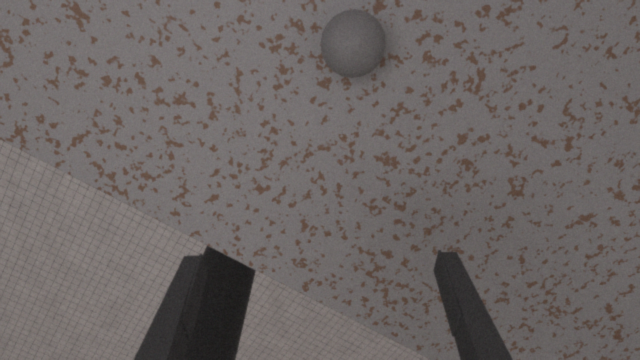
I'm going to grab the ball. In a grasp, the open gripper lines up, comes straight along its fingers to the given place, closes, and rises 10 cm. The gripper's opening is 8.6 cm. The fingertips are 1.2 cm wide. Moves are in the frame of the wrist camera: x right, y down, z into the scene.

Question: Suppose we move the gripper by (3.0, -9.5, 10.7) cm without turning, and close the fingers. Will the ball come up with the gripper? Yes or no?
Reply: No
